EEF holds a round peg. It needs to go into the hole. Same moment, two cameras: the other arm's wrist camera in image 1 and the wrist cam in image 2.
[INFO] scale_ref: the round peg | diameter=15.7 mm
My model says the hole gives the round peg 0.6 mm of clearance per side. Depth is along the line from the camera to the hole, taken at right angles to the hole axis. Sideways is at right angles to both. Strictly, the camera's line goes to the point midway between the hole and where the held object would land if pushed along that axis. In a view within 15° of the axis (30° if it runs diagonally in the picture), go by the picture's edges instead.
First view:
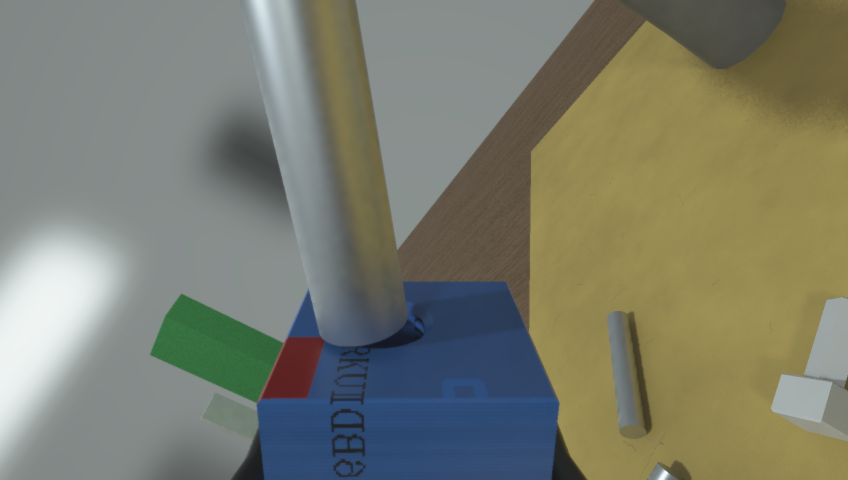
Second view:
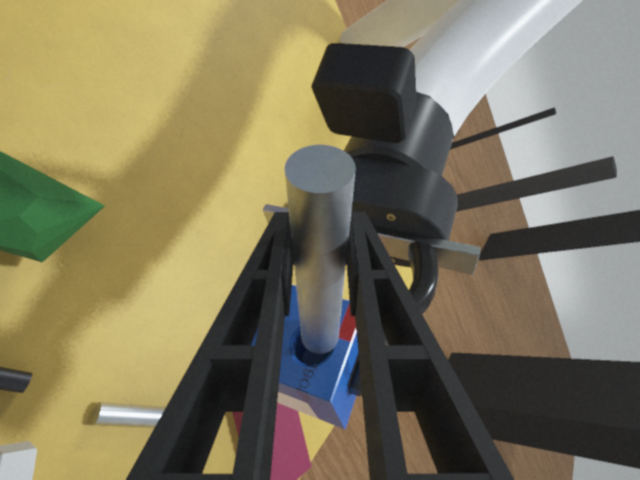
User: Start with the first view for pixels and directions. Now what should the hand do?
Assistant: Tilt the round peg's tail end 9° right and 3° farther from the camera, pivoting on its tip. Shift the round peg 3 mm right and 4 mm farther from the camera. Then push it straight in.
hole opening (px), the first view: (379, 321)
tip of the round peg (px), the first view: (363, 321)
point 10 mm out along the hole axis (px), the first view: (378, 270)
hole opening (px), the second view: (311, 343)
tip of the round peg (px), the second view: (319, 335)
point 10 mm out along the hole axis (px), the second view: (307, 334)
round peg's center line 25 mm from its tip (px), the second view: (319, 308)
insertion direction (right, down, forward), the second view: [0.16, 0.59, 0.79]
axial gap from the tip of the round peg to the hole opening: 2 mm
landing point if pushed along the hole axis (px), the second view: (320, 337)
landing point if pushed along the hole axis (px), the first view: (363, 331)
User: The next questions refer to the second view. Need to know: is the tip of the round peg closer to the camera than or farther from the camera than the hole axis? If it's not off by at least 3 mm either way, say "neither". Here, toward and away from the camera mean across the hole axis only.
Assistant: neither
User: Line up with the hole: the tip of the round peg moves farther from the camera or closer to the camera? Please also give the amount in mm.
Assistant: 1 mm closer
